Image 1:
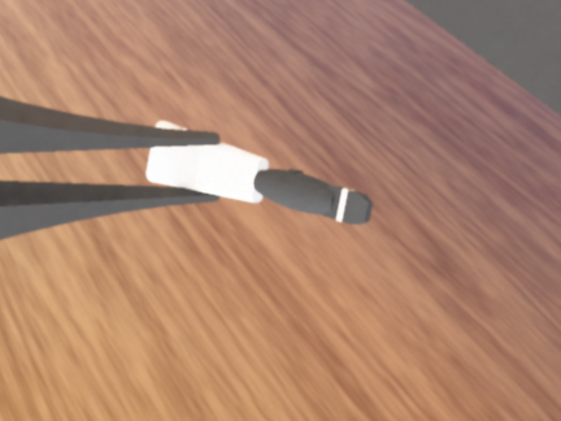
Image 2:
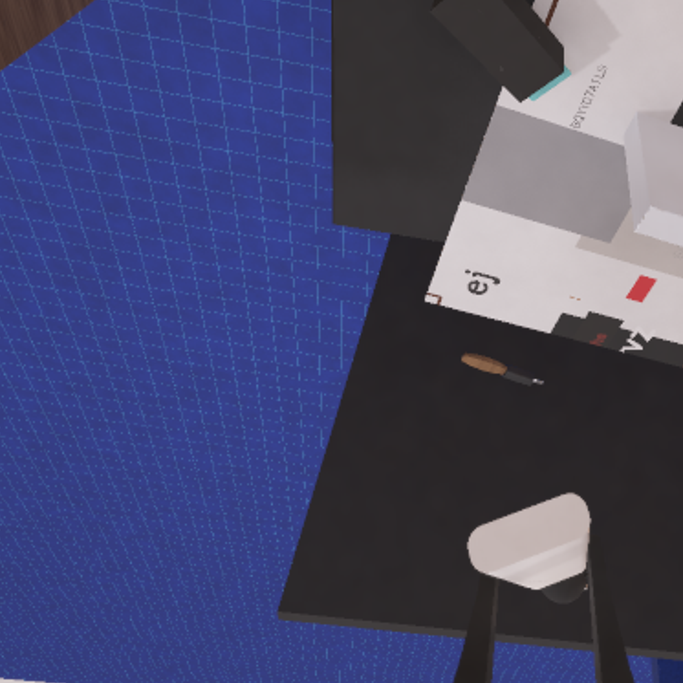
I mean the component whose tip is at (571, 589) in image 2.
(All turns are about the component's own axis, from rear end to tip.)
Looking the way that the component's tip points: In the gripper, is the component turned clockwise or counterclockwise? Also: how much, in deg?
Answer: Counterclockwise, 18 degrees

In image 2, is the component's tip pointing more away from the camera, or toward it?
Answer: Away

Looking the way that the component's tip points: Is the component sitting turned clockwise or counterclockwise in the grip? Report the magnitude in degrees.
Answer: Counterclockwise, 18 degrees
